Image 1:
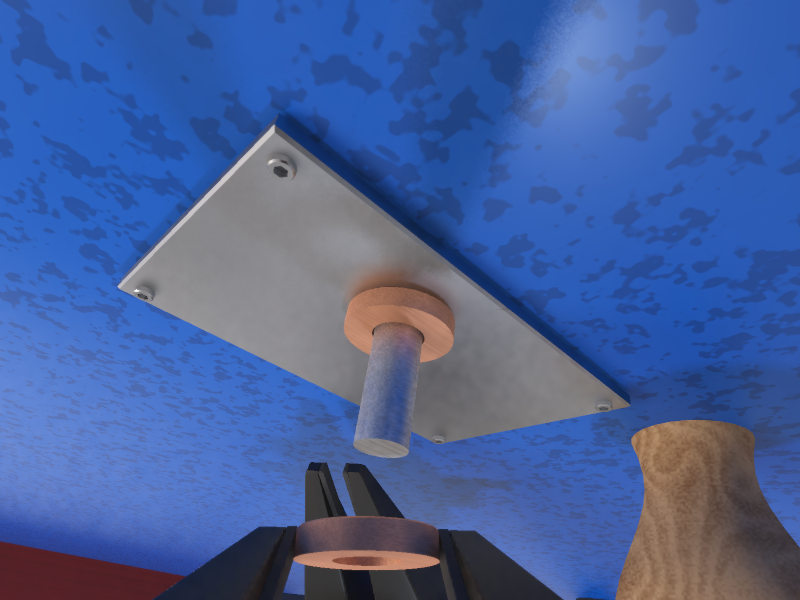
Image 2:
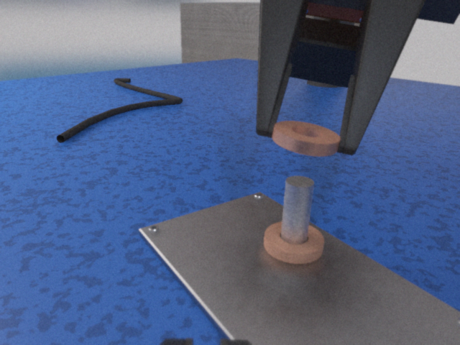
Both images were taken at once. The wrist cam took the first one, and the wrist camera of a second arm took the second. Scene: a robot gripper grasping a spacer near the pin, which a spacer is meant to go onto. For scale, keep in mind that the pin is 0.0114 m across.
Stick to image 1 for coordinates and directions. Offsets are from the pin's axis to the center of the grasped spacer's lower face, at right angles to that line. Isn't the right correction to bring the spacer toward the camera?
No

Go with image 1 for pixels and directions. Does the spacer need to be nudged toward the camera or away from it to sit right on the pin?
Away from it

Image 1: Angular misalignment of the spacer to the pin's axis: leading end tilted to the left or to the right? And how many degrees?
7 deg left

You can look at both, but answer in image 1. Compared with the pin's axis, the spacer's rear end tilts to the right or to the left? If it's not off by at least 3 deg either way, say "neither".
right
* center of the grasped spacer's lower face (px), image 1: [368, 530]
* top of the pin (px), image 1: [380, 448]
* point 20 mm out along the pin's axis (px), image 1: [364, 556]
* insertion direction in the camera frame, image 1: [0.13, -0.82, 0.56]
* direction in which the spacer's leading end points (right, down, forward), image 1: [0.01, -0.83, 0.56]
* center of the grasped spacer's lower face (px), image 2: [304, 143]
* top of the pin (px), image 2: [299, 181]
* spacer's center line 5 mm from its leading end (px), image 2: [307, 131]
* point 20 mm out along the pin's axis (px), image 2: [304, 134]
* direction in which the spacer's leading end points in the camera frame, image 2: [-0.14, 0.90, 0.42]
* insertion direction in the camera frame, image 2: [-0.02, 0.92, 0.40]
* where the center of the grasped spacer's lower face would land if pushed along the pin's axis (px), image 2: [300, 179]
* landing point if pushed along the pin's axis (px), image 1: [381, 446]
